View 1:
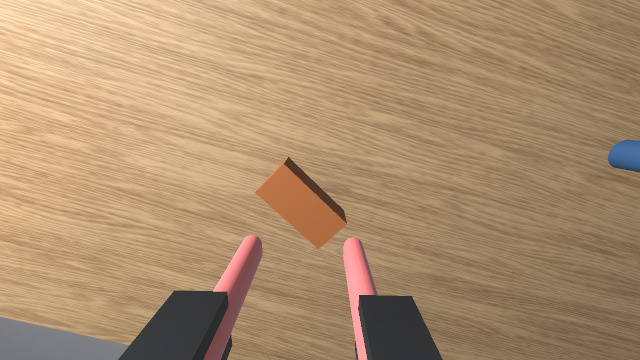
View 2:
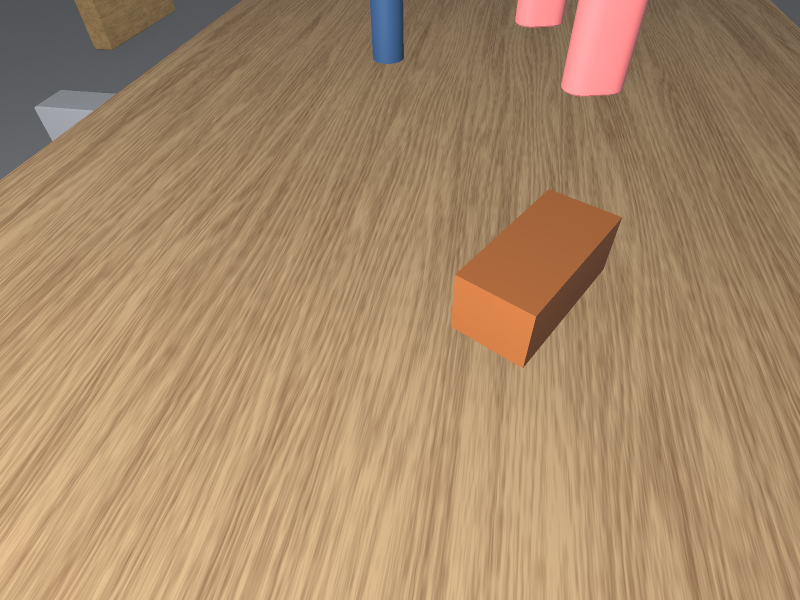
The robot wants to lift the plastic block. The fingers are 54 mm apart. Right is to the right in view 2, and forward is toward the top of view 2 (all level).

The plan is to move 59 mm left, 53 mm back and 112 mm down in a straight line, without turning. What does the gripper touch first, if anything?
Nothing
